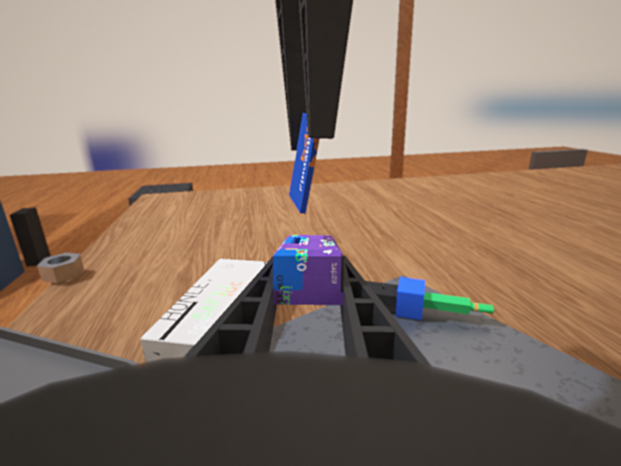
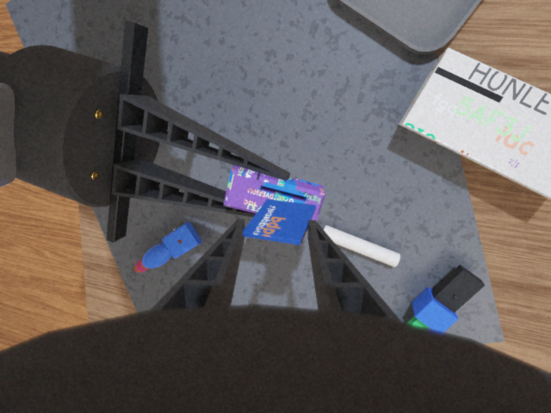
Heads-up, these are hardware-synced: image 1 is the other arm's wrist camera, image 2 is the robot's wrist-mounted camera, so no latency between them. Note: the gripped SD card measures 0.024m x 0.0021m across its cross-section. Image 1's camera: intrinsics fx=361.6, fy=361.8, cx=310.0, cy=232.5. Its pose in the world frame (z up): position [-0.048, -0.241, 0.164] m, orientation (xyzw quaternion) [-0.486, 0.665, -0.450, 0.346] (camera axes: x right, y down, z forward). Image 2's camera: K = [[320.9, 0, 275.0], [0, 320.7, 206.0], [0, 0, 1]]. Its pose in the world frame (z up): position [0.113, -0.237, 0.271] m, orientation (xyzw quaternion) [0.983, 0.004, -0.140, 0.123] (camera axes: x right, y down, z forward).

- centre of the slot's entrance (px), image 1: (297, 239)
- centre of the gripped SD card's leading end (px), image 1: (296, 204)
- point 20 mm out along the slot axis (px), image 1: (297, 184)
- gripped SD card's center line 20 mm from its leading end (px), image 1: (306, 150)
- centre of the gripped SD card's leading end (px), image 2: (291, 203)
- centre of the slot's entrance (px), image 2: (283, 194)
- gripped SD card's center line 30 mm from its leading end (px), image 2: (272, 236)
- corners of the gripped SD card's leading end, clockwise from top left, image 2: (267, 198), (316, 204), (316, 208), (267, 202)
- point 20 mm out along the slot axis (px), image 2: (283, 207)
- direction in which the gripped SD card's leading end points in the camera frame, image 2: [0.29, -0.44, 0.85]
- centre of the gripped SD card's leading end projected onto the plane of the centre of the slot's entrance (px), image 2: (290, 195)
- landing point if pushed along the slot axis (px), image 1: (296, 238)
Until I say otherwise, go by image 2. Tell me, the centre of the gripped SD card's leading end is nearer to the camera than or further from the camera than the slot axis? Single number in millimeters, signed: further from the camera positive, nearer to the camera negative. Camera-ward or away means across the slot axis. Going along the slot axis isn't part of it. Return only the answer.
0.7
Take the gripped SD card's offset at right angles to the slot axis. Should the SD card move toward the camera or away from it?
toward
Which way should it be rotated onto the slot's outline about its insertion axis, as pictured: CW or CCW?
CW
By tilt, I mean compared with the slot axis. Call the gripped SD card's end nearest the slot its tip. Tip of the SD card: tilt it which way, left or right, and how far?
16° to the left
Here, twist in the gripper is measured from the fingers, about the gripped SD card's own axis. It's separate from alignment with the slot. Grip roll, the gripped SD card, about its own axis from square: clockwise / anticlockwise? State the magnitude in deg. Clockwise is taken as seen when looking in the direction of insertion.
anticlockwise, 1°
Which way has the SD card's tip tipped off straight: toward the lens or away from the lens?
Toward the lens, by 6°.
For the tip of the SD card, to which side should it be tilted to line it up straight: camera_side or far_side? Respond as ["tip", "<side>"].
["tip", "far_side"]
